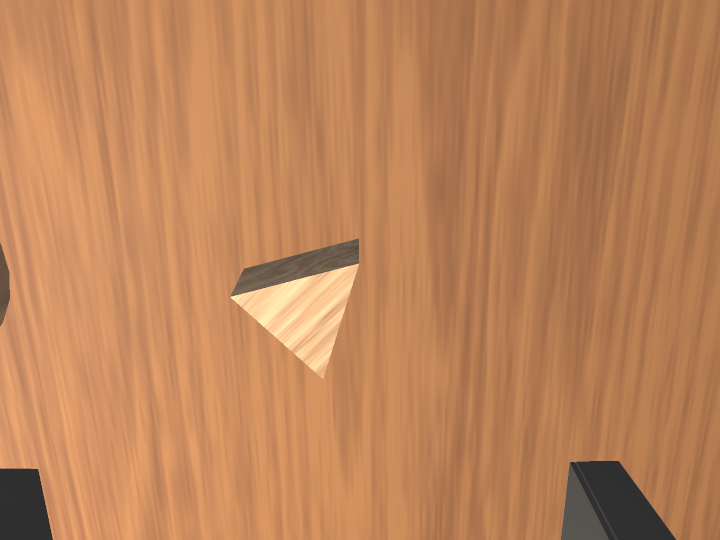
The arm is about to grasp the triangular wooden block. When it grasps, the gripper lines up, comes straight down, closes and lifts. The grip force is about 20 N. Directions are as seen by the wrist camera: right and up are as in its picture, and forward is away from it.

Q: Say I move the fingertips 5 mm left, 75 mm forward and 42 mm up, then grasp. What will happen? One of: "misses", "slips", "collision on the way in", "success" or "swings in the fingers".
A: success

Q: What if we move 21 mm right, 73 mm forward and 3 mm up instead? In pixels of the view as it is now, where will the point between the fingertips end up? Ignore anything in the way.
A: (397, 411)

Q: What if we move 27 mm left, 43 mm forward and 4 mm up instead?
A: (215, 435)

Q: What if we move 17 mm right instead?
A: (400, 515)

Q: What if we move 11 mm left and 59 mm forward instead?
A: (283, 434)

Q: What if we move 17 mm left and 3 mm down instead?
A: (213, 530)
